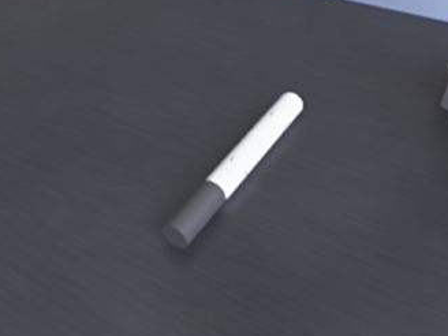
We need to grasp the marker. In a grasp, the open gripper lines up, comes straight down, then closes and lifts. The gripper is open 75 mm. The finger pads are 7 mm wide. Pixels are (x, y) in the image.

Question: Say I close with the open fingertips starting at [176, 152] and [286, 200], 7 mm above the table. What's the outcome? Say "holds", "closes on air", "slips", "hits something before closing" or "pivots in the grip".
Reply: holds
